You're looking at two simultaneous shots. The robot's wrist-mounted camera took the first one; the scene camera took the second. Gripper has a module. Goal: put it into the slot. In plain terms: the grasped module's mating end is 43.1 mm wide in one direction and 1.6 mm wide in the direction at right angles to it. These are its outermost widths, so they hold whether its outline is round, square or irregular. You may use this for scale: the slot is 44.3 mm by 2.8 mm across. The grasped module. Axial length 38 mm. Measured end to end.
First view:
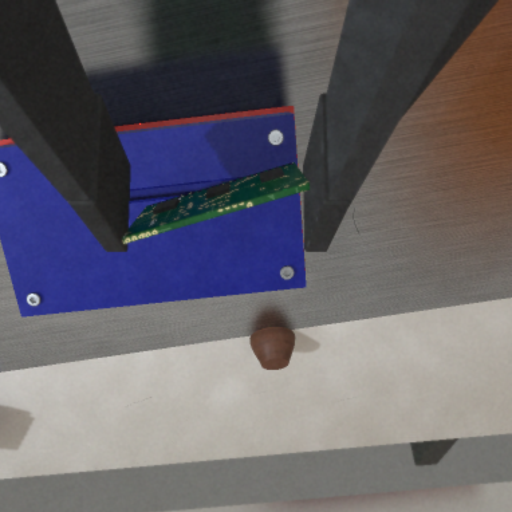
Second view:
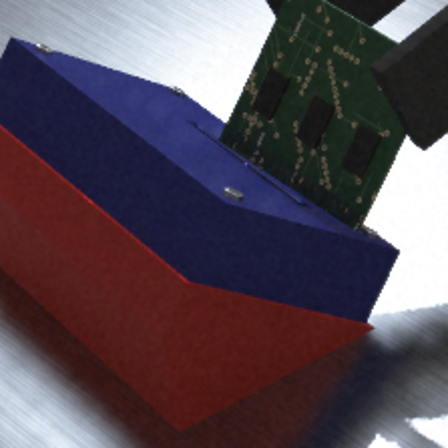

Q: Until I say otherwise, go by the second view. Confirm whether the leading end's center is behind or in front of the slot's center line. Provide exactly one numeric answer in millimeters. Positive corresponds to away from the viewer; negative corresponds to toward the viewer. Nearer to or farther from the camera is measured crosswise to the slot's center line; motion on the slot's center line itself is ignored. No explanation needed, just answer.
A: -11
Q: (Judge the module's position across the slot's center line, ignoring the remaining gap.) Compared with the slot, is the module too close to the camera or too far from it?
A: Too close
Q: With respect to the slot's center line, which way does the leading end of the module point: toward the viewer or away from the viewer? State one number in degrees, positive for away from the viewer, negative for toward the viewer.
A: 0.0
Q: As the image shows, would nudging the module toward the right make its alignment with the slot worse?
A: Yes
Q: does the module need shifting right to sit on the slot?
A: no
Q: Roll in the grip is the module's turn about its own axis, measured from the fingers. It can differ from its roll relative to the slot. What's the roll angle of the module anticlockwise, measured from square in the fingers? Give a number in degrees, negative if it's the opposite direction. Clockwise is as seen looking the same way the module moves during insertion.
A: 16.3
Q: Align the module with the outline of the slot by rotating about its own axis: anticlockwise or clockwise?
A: Clockwise
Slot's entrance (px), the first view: [169, 191]
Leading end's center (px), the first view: [220, 186]
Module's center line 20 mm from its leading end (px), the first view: [217, 199]
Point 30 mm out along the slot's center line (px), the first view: [155, 213]
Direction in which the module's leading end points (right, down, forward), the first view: [0.00, -0.37, 0.93]
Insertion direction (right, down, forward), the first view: [0.00, -0.37, 0.93]
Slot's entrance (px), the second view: [247, 163]
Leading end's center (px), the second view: [287, 185]
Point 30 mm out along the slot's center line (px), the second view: [307, 37]
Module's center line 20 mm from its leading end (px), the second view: [328, 100]
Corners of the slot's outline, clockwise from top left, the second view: [188, 121], [197, 124], [310, 207], [300, 204]
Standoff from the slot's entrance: 1 mm
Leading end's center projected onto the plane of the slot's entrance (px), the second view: [284, 190]
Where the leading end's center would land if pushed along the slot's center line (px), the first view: [220, 186]
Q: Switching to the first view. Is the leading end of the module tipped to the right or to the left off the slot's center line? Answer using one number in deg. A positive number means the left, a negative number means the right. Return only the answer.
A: 0.0
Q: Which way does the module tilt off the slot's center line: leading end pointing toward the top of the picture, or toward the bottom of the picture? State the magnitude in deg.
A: 0.0°
